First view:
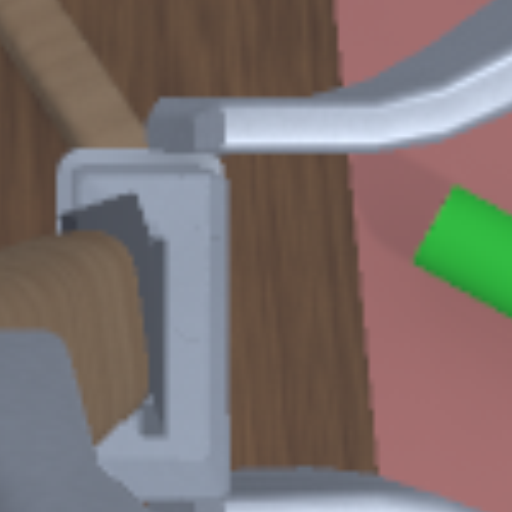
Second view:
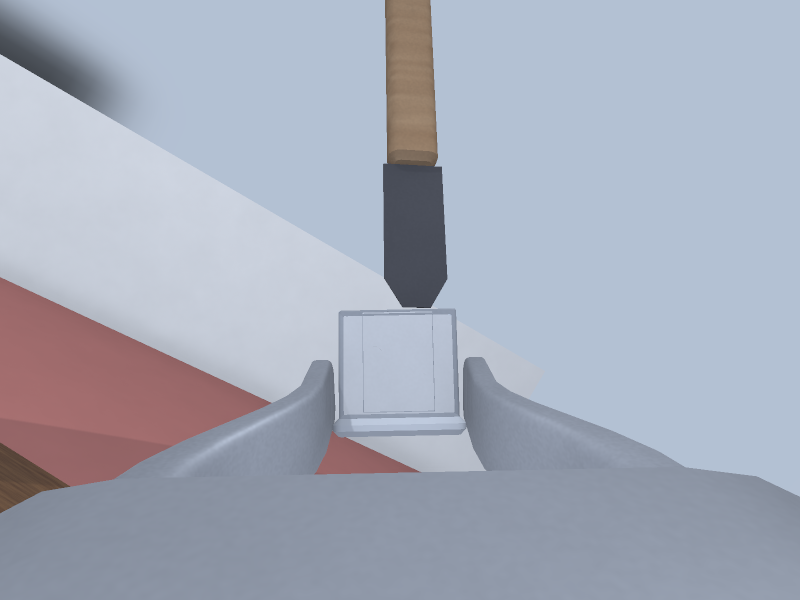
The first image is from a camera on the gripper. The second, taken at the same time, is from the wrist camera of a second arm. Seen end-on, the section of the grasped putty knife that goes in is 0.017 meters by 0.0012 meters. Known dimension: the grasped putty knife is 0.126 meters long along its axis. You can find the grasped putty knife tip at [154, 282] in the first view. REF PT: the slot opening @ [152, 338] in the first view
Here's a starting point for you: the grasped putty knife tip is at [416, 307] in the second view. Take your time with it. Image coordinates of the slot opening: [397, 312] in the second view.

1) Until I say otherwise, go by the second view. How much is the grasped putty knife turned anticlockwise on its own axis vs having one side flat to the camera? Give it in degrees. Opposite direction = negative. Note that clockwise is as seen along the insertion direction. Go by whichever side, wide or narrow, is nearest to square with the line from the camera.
9.9

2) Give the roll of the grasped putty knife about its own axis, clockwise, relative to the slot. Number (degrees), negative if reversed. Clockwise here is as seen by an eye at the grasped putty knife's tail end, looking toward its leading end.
-7.6

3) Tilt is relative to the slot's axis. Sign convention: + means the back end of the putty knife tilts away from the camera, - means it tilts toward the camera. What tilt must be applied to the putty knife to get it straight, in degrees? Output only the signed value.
-9.9

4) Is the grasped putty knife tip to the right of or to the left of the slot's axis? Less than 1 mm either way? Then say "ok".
Right

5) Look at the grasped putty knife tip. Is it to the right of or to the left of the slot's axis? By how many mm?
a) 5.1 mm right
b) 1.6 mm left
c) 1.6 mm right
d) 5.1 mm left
a
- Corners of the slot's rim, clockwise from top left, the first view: [139, 237], [166, 237], [166, 439], [139, 438]
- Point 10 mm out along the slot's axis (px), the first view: [158, 349]
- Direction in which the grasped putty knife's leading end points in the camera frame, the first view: [0.24, 0.03, 0.97]
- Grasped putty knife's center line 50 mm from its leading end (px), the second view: [411, 143]
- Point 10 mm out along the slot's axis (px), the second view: [396, 275]
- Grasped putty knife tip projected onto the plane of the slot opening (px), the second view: [416, 312]
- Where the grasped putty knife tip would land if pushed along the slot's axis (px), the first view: [153, 281]
